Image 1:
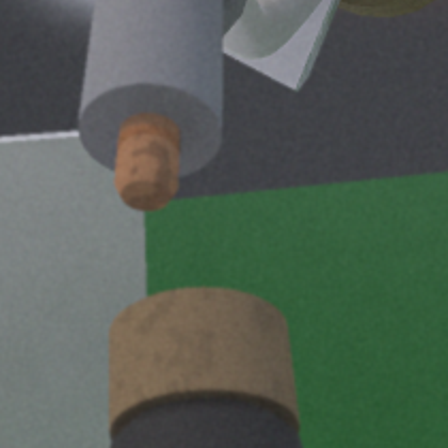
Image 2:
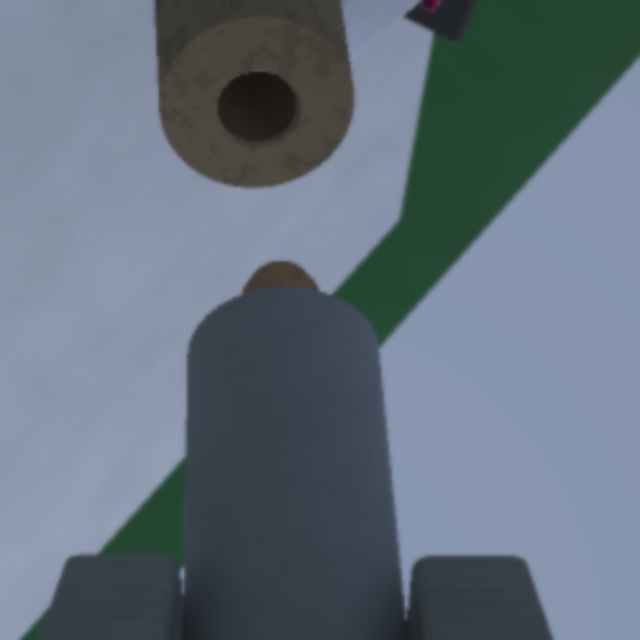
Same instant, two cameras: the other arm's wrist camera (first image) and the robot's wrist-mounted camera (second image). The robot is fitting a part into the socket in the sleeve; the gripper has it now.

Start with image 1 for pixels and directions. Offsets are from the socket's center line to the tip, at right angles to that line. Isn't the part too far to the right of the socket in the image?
No
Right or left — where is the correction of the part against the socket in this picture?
Right
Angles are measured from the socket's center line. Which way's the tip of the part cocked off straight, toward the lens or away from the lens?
Toward
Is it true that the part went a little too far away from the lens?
No
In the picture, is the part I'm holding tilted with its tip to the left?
Yes
